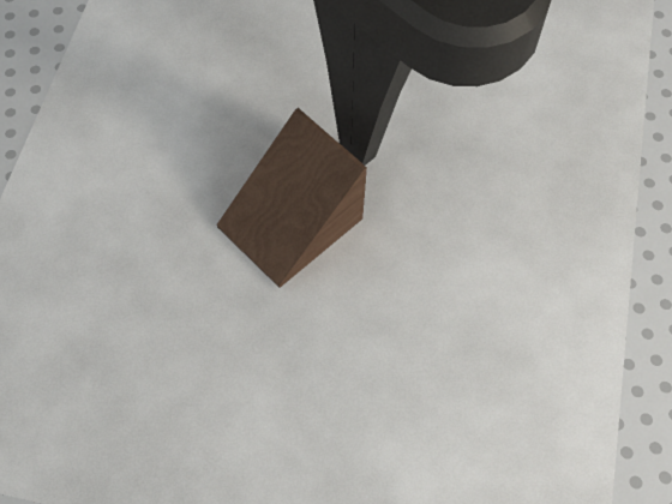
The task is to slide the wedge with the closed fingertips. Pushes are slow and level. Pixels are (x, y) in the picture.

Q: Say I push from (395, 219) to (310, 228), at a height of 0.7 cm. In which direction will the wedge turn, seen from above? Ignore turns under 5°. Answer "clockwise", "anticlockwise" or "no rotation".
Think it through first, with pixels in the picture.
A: In the picture, it goes mostly left.
The center of mass is at (301, 196). Projected to the push's height, it's at (302, 206).
The push's line passes below the center of mass.
Pushing left, below the center of mass, turns it clockwise.
Answer: clockwise
